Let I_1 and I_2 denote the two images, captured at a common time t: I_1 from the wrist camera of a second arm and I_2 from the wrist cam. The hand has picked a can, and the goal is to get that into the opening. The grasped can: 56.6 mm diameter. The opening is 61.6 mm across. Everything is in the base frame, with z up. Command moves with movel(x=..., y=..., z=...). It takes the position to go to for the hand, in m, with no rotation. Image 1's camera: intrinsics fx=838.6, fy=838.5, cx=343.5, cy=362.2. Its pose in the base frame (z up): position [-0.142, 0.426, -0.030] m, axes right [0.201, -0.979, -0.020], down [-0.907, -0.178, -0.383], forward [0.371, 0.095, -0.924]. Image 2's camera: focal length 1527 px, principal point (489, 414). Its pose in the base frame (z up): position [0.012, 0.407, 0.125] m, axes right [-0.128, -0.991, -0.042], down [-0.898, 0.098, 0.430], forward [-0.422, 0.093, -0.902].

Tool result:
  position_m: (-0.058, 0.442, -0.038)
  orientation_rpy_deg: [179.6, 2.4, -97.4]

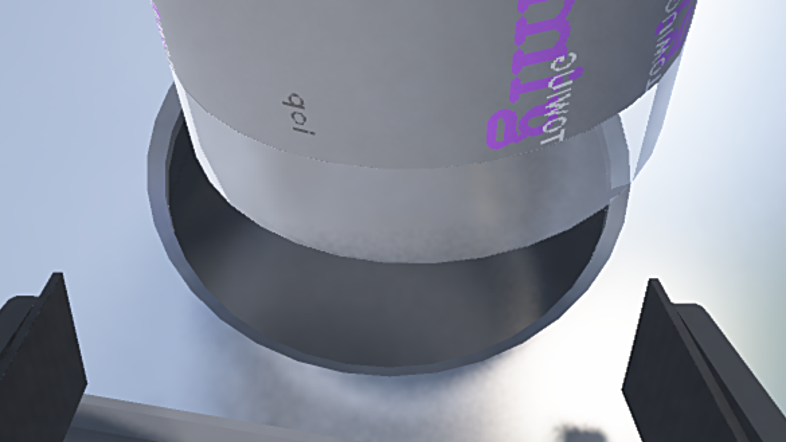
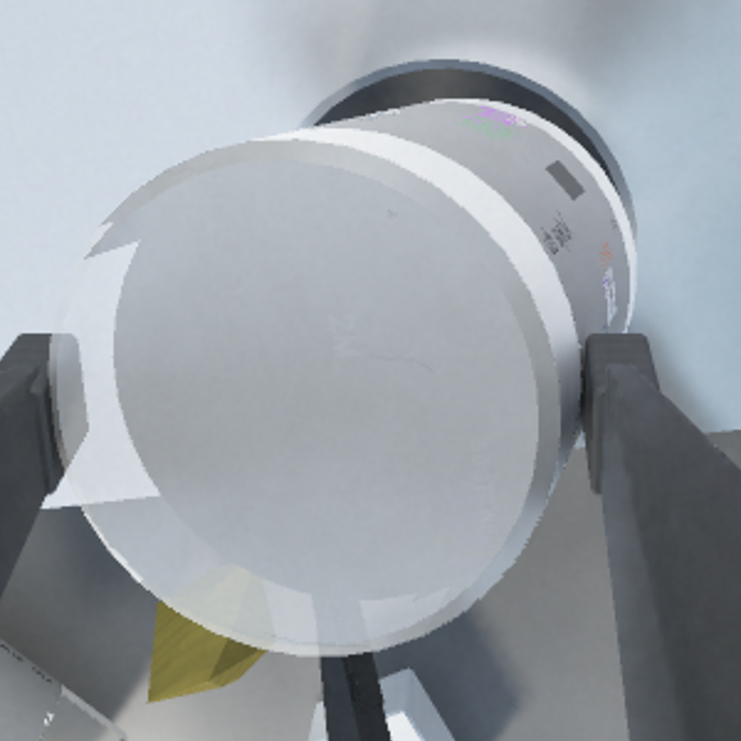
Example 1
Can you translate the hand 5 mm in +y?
movel(x=-0.058, y=0.447, z=-0.038)

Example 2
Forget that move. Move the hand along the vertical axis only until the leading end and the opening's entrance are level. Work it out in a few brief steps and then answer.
Now at (-0.058, 0.442, -0.038)
Move by (0.000, 0.000, -0.011)
x: -0.058 + 0.000 = -0.058
y: 0.442 + 0.000 = 0.442
z: -0.038 - 0.011 = -0.049
So: movel(x=-0.058, y=0.442, z=-0.049)

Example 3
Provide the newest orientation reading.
[179.6, 2.4, -97.4]
